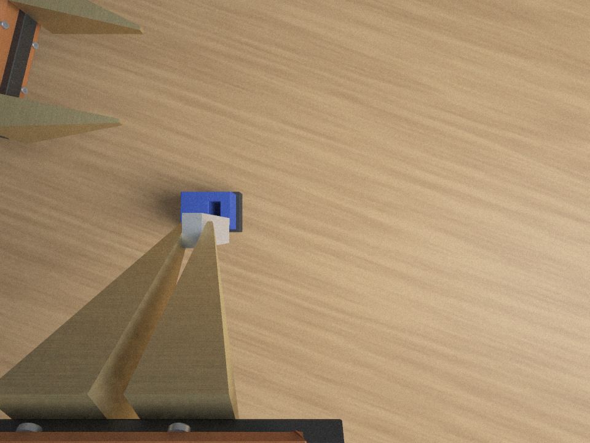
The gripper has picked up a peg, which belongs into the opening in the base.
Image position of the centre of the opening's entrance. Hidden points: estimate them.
(214, 211)

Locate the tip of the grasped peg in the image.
(222, 230)

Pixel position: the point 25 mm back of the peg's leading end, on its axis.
(212, 230)

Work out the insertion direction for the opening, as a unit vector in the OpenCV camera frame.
[0.00, 0.03, 1.00]

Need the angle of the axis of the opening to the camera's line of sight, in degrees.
14

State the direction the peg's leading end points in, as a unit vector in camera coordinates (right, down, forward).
[0.00, 0.03, 1.00]

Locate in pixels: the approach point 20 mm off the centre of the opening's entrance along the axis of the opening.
(207, 209)

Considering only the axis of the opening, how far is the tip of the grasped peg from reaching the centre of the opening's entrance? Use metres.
Hard to tell from nearly end-on: roughly 0.0410 to 0.0690 m. A side view would settle it.

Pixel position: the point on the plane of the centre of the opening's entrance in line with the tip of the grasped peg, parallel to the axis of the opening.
(237, 230)

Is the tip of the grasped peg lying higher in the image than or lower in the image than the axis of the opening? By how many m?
0.0143 m lower

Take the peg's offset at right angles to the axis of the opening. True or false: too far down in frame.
True
